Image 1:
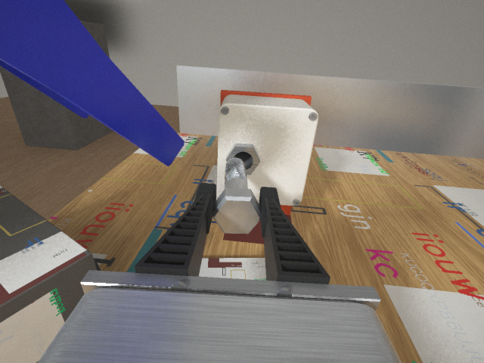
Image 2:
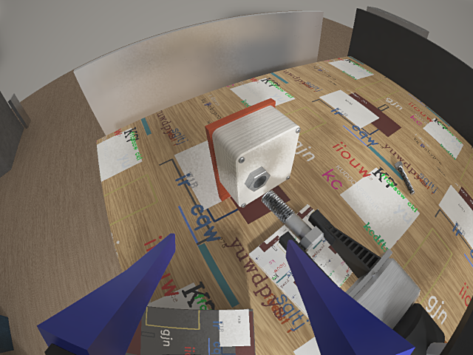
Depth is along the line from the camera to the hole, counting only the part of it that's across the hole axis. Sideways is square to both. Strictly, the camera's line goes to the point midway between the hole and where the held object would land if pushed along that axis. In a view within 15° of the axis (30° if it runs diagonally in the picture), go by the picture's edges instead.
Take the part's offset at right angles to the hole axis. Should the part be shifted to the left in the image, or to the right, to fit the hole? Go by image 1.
It should be shifted to the right.

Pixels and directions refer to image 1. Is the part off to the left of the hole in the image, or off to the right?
It's off to the left.

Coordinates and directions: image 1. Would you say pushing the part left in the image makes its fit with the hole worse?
Yes

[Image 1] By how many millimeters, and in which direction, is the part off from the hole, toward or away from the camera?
3 mm toward the camera

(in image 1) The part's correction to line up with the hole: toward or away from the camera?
Away

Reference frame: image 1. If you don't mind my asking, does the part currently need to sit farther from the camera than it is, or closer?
farther

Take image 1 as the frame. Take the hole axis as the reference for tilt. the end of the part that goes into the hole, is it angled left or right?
left

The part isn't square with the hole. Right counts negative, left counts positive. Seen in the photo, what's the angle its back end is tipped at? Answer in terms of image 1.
-3°

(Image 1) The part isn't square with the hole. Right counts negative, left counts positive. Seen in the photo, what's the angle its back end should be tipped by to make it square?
3°
